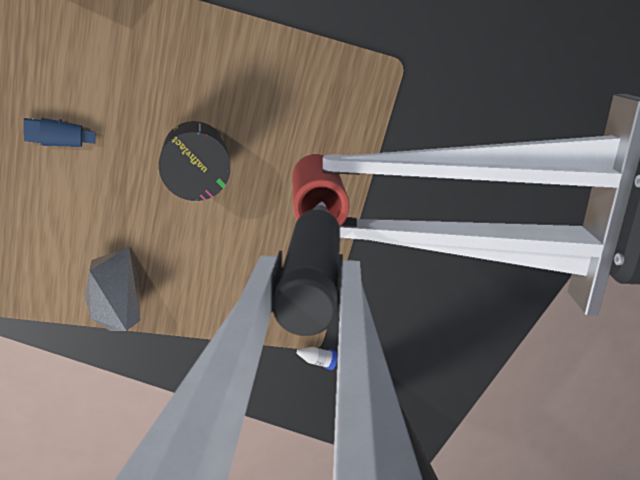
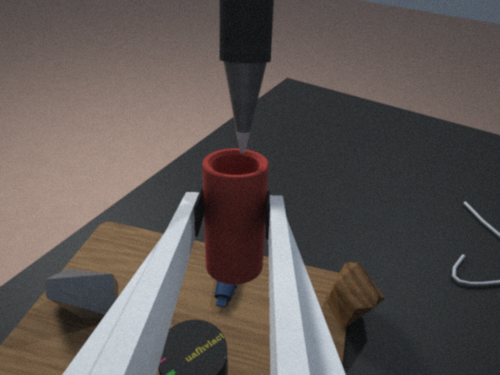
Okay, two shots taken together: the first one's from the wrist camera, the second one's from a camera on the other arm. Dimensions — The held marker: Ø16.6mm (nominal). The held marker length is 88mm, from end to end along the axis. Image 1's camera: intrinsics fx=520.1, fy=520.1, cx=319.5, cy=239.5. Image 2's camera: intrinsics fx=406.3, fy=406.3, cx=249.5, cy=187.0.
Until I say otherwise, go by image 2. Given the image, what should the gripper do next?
Swing the held marker's back end 7 deg to the near side, pivoting on its leading end. Shift the held marker 2 mm left. Then push it straight in.
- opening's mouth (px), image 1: (321, 207)
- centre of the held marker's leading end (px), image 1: (321, 204)
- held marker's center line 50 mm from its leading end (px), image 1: (313, 252)
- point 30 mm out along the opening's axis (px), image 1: (326, 233)
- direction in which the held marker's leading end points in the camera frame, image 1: [0.06, -0.37, 0.93]
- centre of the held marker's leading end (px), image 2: (242, 152)
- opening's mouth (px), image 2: (235, 161)
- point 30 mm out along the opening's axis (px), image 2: (236, 78)
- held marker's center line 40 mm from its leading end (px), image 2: (245, 31)
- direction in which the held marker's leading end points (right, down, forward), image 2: [-0.03, 0.92, 0.40]
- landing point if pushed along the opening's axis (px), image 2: (242, 161)
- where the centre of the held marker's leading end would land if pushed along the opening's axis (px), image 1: (321, 201)

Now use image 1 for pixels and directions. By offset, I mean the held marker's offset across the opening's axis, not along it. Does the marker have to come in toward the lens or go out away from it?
out

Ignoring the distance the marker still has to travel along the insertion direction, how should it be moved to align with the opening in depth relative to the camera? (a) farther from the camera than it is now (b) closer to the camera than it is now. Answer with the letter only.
a
